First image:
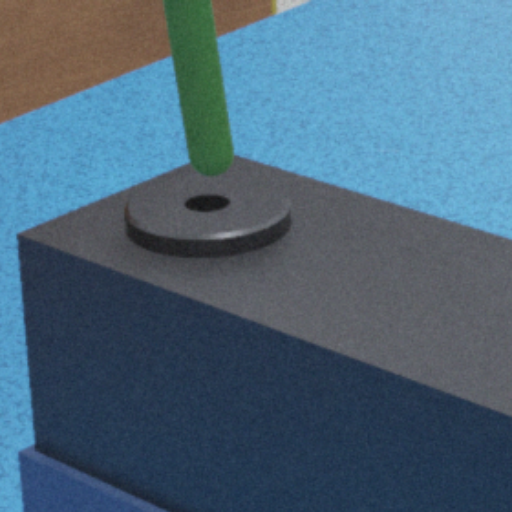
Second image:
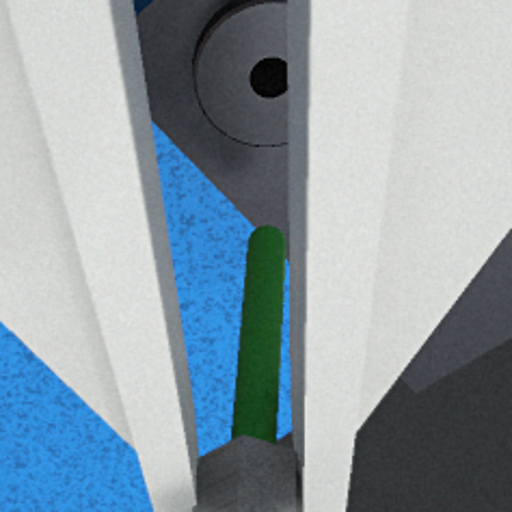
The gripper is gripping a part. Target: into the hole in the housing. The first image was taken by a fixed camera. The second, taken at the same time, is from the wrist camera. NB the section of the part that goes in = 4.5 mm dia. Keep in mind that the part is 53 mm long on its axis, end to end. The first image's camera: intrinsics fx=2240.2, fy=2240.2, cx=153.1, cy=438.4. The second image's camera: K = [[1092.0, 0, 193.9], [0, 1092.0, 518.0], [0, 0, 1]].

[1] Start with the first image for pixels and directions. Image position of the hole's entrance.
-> [207, 203]

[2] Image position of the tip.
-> [214, 174]

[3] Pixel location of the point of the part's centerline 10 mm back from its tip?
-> [199, 77]

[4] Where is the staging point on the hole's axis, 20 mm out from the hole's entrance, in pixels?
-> [199, 16]

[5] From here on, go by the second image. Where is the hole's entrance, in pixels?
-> [270, 77]

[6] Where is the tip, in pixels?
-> [267, 233]

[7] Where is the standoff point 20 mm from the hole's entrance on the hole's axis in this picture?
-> [285, 177]

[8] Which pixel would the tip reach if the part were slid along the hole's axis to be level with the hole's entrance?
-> [262, 191]

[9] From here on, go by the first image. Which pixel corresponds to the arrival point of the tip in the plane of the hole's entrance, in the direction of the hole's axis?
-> [217, 257]

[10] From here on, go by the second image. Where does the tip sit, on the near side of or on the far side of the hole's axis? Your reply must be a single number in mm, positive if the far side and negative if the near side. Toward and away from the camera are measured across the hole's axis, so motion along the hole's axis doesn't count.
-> +14.1

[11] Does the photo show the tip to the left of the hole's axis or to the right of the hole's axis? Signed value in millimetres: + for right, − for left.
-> -2.7

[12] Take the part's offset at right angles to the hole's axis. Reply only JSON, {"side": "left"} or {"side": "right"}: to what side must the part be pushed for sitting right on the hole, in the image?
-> {"side": "right"}

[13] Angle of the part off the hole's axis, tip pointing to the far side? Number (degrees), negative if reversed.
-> 0

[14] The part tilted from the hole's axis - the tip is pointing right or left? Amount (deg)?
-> 6 degrees right

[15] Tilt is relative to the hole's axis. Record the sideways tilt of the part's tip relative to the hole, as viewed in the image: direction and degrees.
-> Right, 6°

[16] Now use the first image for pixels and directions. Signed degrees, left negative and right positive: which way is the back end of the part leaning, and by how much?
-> -6°

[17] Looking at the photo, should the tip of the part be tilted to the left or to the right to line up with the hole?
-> To the left.

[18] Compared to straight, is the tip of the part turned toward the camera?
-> No

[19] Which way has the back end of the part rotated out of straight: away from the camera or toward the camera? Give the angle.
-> Toward the camera, 2°
